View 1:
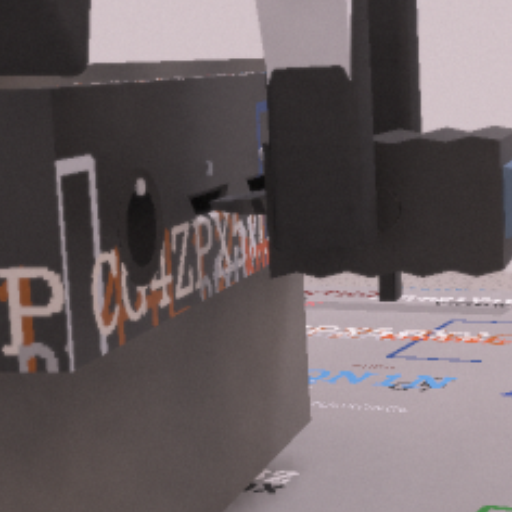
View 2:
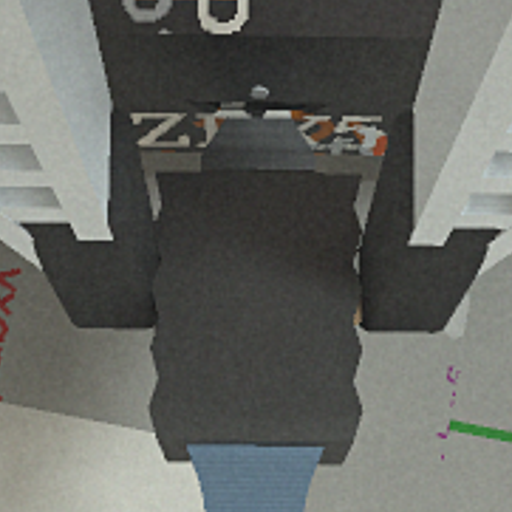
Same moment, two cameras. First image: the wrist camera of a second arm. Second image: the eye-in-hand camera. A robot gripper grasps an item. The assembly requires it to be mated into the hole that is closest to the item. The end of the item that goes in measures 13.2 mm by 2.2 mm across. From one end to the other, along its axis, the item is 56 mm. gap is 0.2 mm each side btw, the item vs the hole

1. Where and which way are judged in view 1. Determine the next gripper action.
It's lined up and straight, so guide it straight in.
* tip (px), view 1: (218, 203)
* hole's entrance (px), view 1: (210, 203)
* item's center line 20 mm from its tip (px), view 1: (362, 200)
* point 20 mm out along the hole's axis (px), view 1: (353, 200)
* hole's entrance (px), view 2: (259, 109)
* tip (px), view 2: (258, 119)
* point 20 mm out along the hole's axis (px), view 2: (257, 274)
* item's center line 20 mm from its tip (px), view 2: (257, 284)
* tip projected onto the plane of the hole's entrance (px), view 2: (259, 109)
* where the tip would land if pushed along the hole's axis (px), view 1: (210, 203)
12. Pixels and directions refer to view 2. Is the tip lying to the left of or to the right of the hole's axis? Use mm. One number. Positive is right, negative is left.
0
